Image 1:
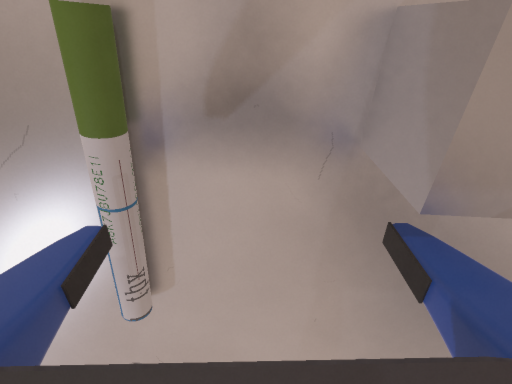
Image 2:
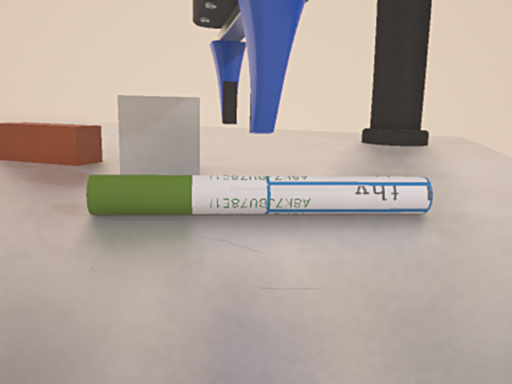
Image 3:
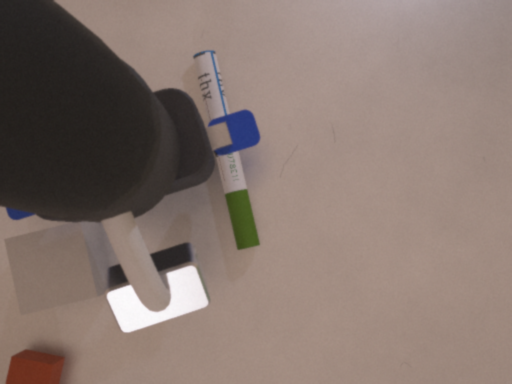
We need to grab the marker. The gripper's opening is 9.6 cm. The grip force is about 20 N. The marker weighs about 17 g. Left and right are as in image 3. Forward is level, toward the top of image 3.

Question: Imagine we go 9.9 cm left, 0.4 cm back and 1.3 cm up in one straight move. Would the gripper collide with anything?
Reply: No
